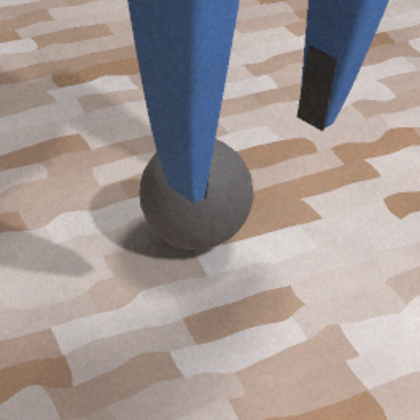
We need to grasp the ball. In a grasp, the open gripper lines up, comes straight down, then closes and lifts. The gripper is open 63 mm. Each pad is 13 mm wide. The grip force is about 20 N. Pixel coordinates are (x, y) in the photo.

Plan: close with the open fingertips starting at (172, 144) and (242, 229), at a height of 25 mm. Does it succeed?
Yes
